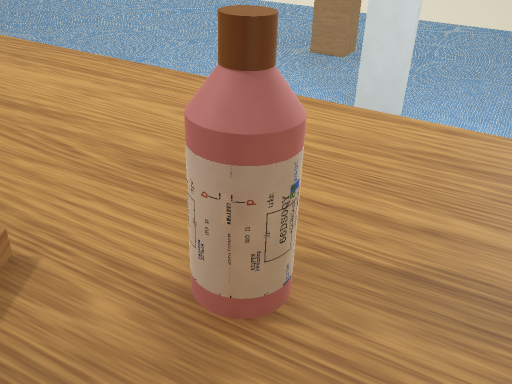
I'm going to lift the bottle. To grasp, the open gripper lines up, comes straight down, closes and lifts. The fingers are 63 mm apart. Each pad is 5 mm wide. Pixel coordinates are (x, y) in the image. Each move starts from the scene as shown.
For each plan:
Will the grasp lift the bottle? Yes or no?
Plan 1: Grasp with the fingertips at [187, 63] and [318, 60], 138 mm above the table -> Yes
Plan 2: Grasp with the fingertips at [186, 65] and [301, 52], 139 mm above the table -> Yes
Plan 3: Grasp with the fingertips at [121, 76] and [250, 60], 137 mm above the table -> No
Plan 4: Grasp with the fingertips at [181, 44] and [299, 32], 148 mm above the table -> Yes
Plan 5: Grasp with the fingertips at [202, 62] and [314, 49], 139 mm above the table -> Yes
